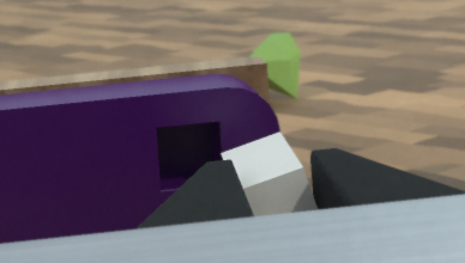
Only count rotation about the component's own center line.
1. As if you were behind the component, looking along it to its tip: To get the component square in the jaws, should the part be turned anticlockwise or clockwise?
clockwise
